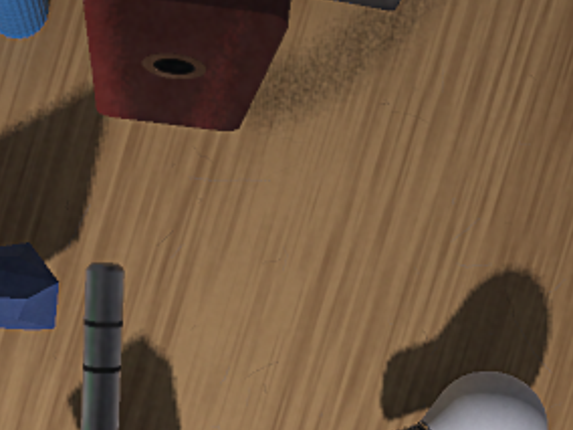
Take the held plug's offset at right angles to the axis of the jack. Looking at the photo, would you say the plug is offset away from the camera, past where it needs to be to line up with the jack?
No

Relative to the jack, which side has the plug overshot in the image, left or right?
Left

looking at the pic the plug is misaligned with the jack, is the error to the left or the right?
to the left

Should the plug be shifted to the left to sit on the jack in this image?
No

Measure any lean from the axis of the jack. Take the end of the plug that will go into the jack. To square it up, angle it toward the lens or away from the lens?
Away from the lens

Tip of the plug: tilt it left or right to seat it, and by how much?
Right by 4°
